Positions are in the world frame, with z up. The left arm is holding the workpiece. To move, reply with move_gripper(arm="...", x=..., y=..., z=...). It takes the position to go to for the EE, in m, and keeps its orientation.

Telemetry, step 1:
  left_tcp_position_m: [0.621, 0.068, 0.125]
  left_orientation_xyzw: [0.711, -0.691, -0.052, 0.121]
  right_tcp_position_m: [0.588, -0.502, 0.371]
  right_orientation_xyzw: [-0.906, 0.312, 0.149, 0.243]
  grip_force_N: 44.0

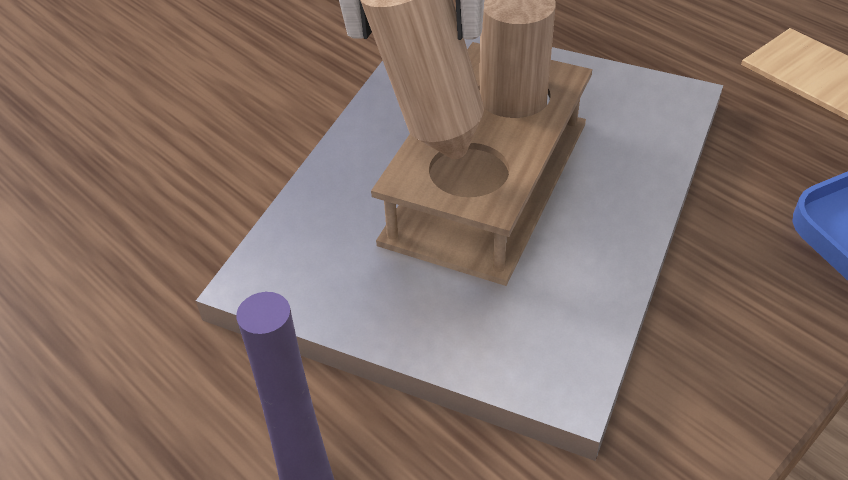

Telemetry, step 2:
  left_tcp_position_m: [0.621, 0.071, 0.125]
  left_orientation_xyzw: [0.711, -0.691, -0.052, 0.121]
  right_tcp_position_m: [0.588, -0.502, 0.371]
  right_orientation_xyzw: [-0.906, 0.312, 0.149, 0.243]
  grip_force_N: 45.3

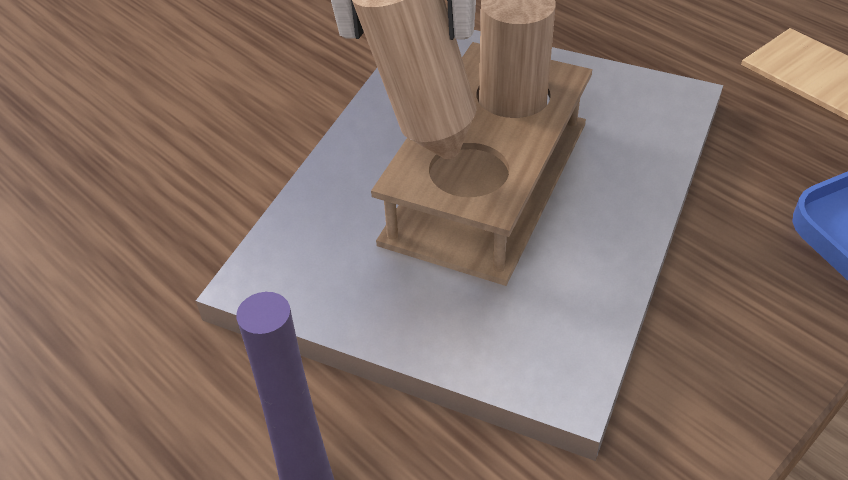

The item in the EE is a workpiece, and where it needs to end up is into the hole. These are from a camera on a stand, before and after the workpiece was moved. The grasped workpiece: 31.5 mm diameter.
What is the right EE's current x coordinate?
0.588 m
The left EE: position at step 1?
[0.621, 0.068, 0.125]
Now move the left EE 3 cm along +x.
move_gripper(arm="left", x=0.651, y=0.071, z=0.125)
